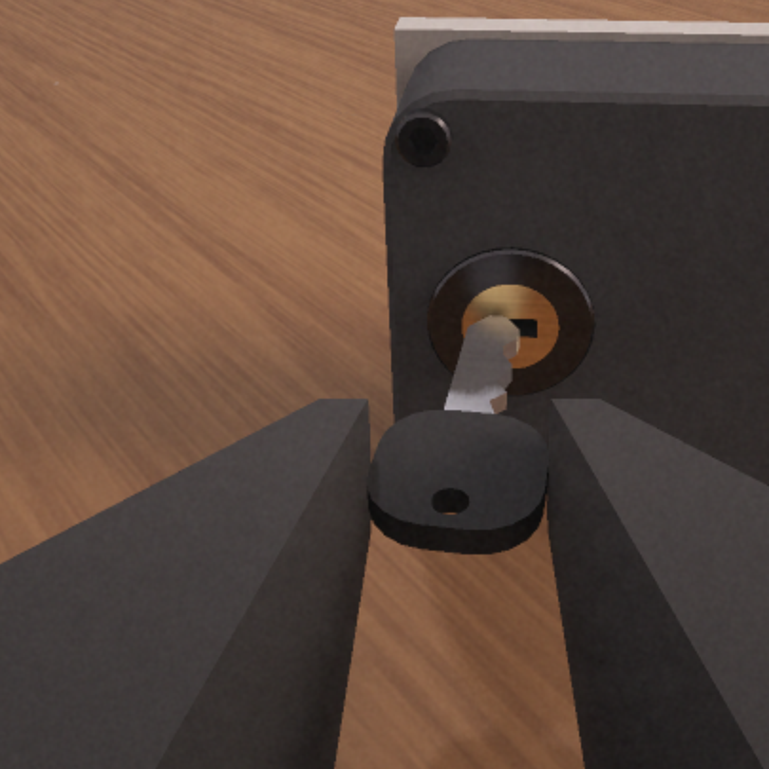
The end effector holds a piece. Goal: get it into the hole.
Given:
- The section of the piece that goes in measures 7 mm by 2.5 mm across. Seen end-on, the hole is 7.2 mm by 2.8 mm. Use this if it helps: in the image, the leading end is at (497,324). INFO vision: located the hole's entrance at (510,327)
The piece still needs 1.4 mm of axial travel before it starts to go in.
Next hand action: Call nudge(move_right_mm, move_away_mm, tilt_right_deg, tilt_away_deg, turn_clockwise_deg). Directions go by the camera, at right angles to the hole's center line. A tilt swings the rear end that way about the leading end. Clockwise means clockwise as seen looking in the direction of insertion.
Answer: nudge(1.7, 1.2, 5, -4, 0)
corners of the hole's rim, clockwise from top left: (483,317), (537,319), (536,337), (483,335)
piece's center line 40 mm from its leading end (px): (444,539)
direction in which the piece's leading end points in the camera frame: [0.17, -0.59, 0.79]
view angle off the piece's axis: 33.9°
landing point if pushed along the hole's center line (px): (498,319)
